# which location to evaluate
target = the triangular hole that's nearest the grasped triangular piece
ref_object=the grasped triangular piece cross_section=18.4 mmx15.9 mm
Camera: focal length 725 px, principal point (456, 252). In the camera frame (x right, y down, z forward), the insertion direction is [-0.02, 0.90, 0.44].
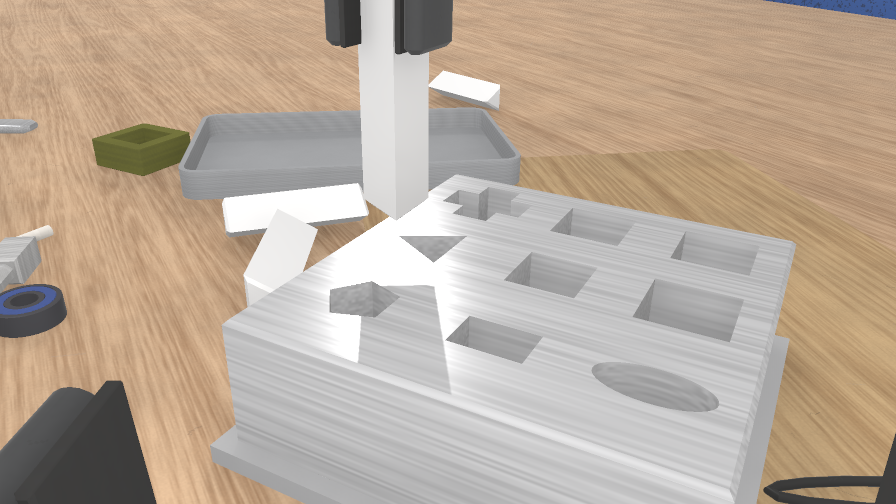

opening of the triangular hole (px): (433, 244)
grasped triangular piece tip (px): (396, 209)
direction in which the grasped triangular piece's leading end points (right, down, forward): [-0.02, 0.90, 0.44]
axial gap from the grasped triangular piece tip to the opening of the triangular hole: 13.4 mm
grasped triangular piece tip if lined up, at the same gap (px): (433, 202)
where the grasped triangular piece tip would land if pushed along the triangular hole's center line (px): (397, 251)
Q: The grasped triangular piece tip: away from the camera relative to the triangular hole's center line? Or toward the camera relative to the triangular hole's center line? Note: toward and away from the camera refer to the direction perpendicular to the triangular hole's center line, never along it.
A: toward
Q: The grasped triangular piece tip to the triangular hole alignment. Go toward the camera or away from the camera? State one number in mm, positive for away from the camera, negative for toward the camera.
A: 5.0
